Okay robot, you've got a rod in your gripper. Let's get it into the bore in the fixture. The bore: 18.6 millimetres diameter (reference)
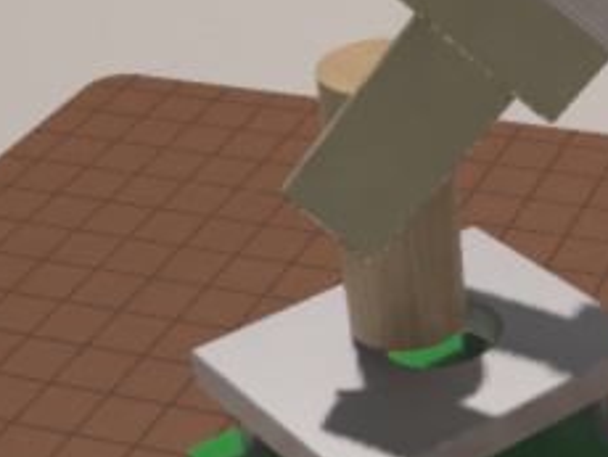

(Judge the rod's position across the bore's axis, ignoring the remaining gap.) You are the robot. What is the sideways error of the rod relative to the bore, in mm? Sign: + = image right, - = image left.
-4 mm
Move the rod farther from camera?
No
